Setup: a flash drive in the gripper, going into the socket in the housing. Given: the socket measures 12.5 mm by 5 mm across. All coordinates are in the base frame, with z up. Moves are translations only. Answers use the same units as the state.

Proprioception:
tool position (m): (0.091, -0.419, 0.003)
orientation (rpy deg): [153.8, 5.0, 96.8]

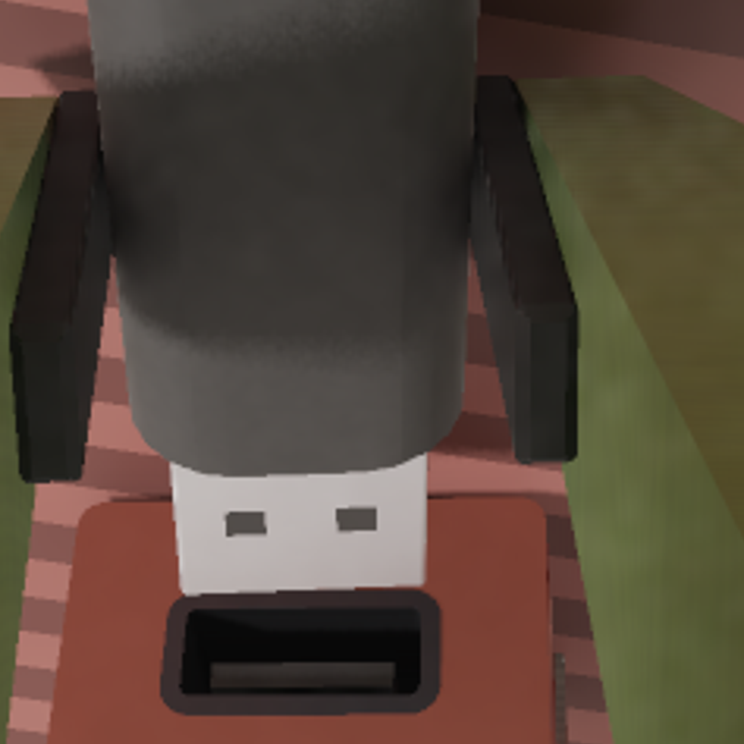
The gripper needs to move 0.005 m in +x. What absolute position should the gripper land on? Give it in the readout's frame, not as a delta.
(0.096, -0.419, 0.003)
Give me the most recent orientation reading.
[153.8, 5.0, 96.8]
